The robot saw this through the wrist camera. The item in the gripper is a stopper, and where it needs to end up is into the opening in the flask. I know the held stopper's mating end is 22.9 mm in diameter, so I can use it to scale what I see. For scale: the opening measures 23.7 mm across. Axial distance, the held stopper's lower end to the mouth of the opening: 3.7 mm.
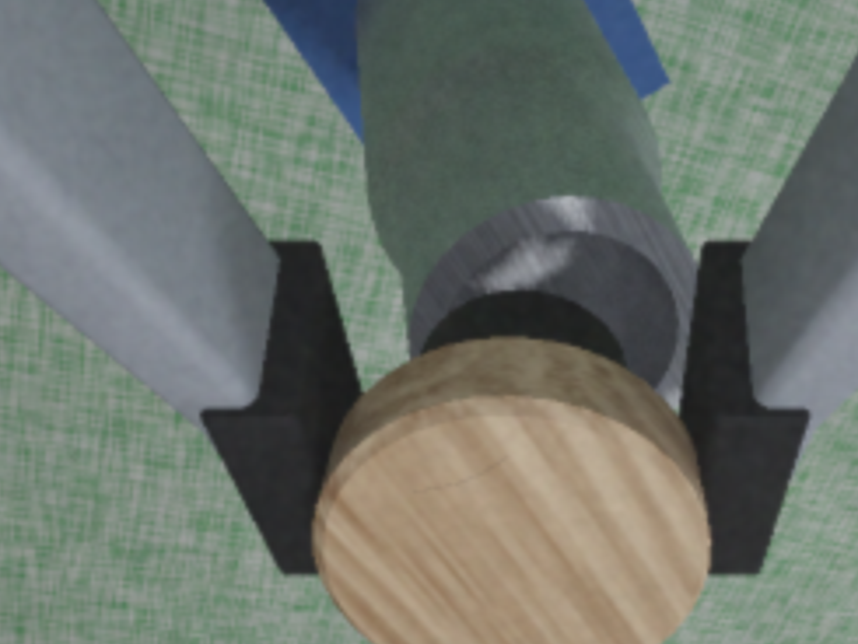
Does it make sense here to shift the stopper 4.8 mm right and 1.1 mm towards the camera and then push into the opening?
Not yet. Tilt the stopper's back end 9 degrees right, pivoting on its leading end. Then make that move, and slide it straight in.
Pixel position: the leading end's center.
(523, 383)
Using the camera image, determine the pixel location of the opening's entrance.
(562, 342)
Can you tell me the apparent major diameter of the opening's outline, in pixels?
238 px
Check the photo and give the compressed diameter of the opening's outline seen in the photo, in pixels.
204 px
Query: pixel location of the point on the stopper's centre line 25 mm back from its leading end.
(512, 557)
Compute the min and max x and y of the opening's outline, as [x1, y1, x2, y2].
[443, 231, 678, 439]
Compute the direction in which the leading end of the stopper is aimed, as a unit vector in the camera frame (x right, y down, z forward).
[0.00, -0.67, 0.74]
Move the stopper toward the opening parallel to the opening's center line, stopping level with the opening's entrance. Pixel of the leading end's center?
(518, 363)
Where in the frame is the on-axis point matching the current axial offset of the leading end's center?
(568, 362)
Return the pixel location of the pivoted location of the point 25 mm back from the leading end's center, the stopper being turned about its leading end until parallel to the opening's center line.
(563, 552)
